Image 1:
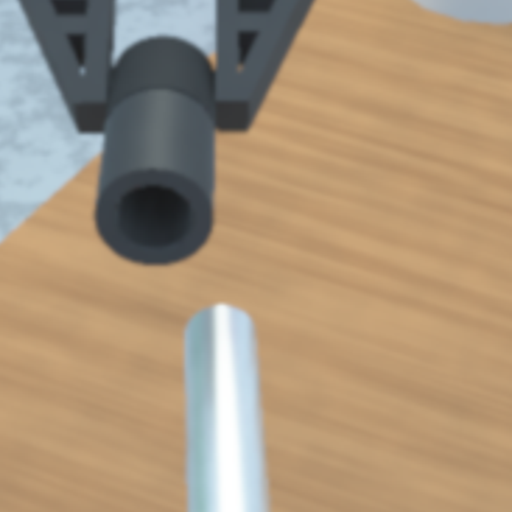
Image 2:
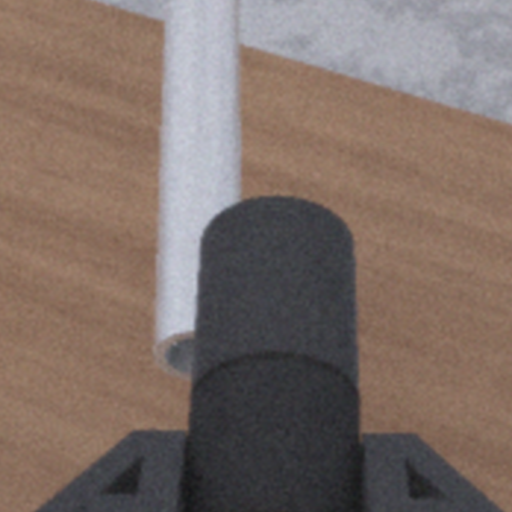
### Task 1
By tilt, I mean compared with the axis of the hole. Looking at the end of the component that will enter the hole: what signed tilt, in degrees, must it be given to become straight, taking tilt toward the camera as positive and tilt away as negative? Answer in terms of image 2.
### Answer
5°

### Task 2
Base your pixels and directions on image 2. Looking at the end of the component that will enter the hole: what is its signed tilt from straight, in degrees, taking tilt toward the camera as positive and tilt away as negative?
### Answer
-5°

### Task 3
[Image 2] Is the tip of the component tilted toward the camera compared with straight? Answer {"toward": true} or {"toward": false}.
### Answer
{"toward": false}

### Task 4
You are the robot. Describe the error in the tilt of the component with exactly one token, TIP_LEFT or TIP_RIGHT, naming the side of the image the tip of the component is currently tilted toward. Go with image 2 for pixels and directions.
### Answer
TIP_RIGHT

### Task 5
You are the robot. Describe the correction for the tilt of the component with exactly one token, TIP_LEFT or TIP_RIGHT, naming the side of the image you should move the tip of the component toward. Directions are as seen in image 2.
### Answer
TIP_LEFT

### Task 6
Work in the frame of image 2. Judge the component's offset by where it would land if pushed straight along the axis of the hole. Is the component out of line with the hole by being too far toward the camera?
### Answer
No

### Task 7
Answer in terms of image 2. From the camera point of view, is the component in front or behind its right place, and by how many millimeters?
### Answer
Behind, 18 mm

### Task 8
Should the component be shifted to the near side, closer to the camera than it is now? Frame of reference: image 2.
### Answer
Yes

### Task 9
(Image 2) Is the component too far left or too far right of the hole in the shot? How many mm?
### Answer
Left, 7 mm
